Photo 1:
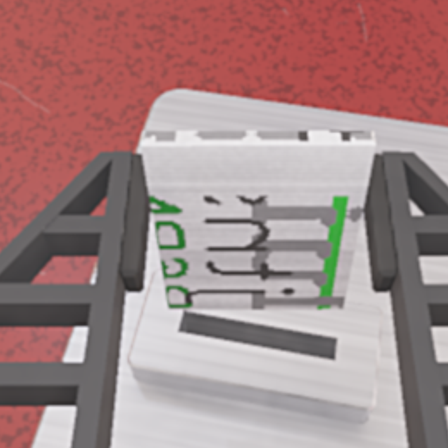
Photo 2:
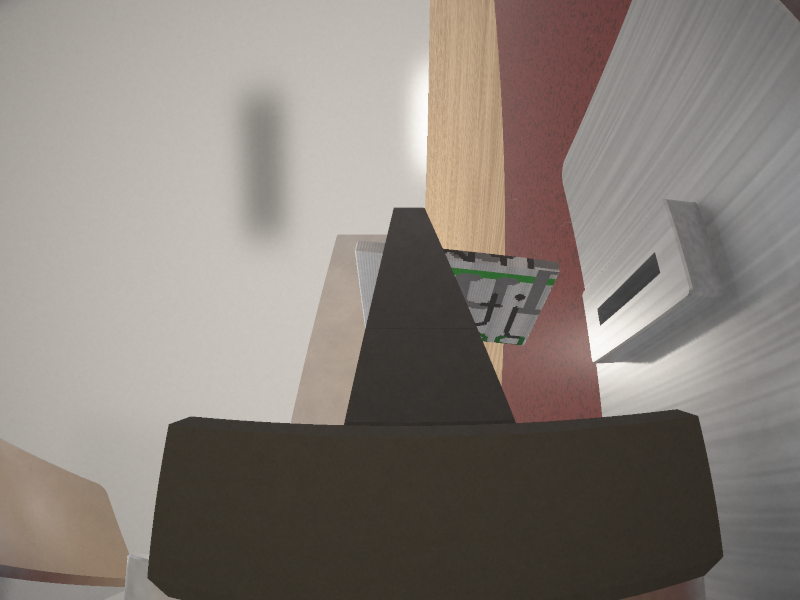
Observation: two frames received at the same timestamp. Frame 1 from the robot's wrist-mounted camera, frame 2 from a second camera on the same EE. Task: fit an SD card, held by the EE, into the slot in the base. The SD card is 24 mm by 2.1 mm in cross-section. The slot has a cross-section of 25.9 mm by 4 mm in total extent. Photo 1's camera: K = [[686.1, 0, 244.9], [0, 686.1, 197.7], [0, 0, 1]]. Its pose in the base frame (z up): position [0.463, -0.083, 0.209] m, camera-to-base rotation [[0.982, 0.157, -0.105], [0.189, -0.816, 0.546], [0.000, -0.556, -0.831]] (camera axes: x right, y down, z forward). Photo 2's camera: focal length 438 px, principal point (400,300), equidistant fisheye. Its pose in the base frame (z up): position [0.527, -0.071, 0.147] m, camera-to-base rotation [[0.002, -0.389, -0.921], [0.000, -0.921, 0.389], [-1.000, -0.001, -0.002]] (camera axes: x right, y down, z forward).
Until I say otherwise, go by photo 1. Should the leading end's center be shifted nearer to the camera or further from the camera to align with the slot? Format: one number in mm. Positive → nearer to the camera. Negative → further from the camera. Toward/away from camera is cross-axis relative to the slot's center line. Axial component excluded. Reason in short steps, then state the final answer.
Photo 1: leading end at (255,304), slot at (257,334)
Photo 2: leading end at (539,308), slot at (624,293)
Let g be the gap along the axis, d the offset away from photo 1's camera, and s the offset to the right in photo 1
s ≈ -0.5 mm
In photo 1 it looks 4.2 mm out along the axis: 0.38 g + 0.92 d = 4.2
In photo 2 it looks 15.3 mm out along the axis: 0.87 g + 0.26 d - 0.42 s = 15.3
Solving: g = 18.2 mm, d = -3.0 mm
Final answer: -3.0
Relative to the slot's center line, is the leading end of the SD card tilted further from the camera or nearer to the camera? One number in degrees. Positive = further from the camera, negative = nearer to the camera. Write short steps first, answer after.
Leading end at (255,304)
30 mm back along its center line: (257,150)
If it were straight, that would be at (259,178)
The difference has a component of 29.3 px further from the camera
At about 7.75 px/mm, that's 29.3 / 7.75 = 3.8 mm
Its back end leans asin(3.8 / 30) = 7° that way, so its leading end points nearer to the camera
Final answer: -7
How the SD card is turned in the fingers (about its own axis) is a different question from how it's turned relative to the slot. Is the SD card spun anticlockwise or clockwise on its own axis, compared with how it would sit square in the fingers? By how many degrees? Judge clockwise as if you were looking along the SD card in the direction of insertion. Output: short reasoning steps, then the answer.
Across its leading end, its midline runs from (168,304) to (342,303)
Square in the fingers, that would run from (168,304) to (342,303)
So it's rolled about 0°
Final answer: 0°
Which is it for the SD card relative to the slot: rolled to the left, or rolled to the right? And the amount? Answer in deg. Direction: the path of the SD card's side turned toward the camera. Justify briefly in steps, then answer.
Across its leading end, its midline runs from (168,304) to (342,303)
Matched to the slot, that would run from (171,290) to (342,318)
So it's rolled about 11° to the right
Final answer: 11° right
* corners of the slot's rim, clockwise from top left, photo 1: (183,309), (338,337), (335,361), (177,332)
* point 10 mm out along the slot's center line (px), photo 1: (258,309)
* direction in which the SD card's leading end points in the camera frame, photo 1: [0.00, 0.66, 0.75]
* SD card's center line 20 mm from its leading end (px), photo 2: (428,296)
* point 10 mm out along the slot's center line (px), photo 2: (579,293)
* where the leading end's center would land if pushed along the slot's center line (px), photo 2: (627,308)
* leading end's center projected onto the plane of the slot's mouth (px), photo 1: (254,352)
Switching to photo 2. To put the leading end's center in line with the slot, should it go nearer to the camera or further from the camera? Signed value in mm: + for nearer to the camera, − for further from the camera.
-1.2
